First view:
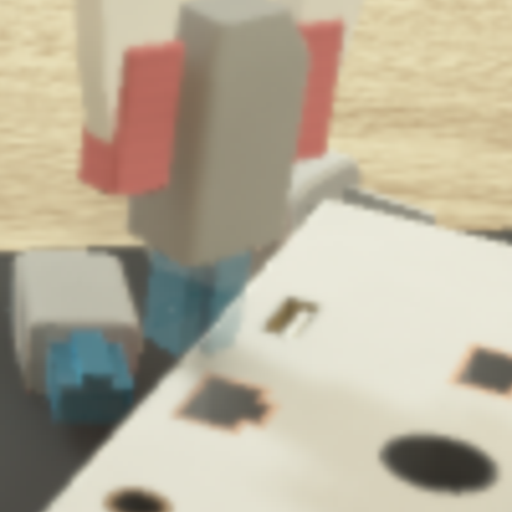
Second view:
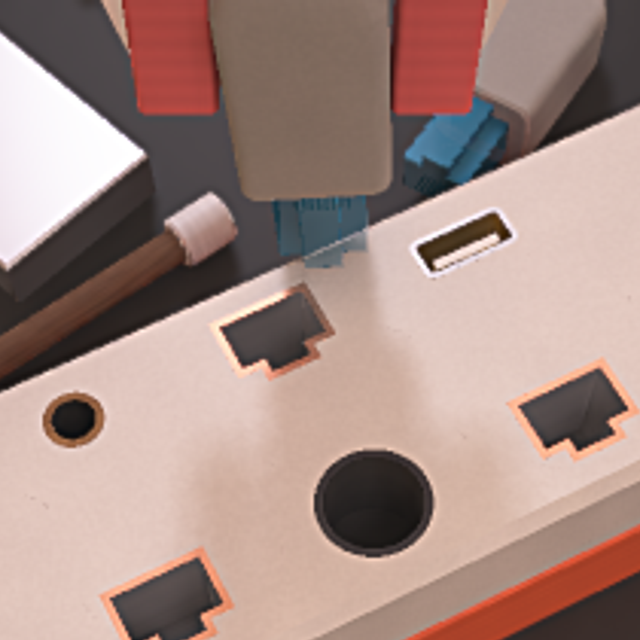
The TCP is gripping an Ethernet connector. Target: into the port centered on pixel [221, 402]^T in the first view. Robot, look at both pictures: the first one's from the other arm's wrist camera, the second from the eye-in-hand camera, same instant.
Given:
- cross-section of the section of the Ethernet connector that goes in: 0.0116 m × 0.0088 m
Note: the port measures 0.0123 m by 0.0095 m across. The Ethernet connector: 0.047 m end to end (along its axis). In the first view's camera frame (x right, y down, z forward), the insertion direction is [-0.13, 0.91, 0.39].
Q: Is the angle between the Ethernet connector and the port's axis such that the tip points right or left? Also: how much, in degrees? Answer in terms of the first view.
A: 0°

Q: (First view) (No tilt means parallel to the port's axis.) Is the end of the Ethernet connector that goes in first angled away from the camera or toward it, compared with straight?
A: away

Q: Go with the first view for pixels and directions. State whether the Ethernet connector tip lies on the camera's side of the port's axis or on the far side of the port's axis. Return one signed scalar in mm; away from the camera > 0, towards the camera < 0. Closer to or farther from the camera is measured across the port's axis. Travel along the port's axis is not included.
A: 14.2

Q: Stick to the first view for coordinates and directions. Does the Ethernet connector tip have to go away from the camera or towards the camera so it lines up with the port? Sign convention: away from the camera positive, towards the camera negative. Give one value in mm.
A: -14.2

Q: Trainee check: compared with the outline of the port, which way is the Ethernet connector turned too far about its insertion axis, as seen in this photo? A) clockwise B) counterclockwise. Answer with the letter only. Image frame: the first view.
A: A

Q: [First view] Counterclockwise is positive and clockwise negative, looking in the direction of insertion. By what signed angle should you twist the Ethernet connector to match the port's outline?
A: +27°

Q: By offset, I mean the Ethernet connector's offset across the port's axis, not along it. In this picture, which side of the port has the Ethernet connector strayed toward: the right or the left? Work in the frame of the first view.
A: It has strayed toward the left.
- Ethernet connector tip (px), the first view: (191, 334)
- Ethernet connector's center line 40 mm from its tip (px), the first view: (228, 56)
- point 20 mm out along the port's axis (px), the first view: (241, 260)
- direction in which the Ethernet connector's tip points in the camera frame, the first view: [-0.13, 0.89, 0.44]
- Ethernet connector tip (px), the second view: (323, 233)
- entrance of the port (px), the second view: (272, 329)
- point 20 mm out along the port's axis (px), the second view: (261, 225)
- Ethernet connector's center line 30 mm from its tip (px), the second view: (306, 58)
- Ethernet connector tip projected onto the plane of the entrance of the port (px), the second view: (323, 242)
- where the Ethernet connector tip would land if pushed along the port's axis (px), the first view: (189, 347)

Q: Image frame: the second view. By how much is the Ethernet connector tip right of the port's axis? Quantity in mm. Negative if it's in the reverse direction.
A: 7.7

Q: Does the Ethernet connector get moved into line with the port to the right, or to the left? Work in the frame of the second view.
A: left

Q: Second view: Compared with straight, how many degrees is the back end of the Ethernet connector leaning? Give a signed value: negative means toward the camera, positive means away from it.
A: -2°

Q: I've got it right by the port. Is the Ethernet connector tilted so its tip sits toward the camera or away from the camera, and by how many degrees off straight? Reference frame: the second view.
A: Tip away from the camera, 2°
